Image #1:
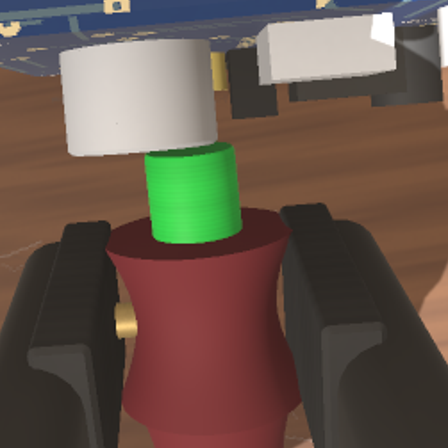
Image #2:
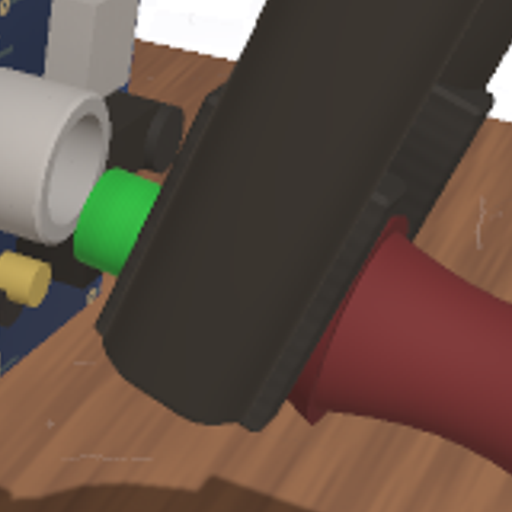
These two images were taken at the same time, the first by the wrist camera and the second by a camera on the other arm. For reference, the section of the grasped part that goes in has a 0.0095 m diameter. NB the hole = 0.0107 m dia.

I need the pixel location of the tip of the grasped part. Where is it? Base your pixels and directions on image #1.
(188, 149)

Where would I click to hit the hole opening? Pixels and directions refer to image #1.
(143, 149)

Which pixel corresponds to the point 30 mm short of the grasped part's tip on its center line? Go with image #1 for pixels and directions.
(216, 416)

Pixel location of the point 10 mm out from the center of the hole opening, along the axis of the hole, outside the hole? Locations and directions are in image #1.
(152, 250)

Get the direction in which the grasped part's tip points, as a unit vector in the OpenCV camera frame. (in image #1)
[-0.11, -0.98, -0.14]

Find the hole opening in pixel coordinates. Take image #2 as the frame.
(75, 170)

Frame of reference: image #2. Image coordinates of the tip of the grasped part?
(96, 213)

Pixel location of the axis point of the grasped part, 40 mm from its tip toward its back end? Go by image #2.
(502, 381)

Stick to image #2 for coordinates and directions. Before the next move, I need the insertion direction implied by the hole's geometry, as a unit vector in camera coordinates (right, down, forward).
[-0.83, -0.32, 0.45]

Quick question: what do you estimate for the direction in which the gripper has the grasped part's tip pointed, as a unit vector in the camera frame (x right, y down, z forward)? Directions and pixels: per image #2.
[-0.83, -0.40, 0.38]

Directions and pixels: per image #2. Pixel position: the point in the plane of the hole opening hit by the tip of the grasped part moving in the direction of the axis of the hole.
(89, 211)

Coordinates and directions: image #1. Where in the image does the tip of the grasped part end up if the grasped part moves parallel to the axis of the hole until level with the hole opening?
(188, 143)

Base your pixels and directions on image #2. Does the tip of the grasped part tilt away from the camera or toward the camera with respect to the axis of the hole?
toward

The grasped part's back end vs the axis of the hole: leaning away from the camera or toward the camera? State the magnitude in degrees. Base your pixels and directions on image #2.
away, 3.7 degrees

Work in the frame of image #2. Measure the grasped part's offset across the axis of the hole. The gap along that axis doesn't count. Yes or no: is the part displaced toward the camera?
No

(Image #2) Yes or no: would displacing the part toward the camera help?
Yes

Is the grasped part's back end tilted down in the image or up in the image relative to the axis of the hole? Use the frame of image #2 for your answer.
down

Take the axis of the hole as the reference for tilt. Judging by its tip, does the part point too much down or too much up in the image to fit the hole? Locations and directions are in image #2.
up

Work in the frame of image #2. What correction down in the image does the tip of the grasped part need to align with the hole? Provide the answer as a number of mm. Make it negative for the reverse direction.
-3.3

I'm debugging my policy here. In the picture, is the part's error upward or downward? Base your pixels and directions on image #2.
Downward

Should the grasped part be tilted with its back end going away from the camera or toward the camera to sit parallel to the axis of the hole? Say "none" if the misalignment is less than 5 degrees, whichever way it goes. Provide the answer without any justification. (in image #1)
toward

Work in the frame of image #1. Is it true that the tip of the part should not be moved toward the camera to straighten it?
Yes

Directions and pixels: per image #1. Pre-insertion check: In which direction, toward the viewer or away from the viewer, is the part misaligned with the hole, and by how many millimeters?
Away from the viewer, 5.7 mm

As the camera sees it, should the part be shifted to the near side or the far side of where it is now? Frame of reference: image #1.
the near side
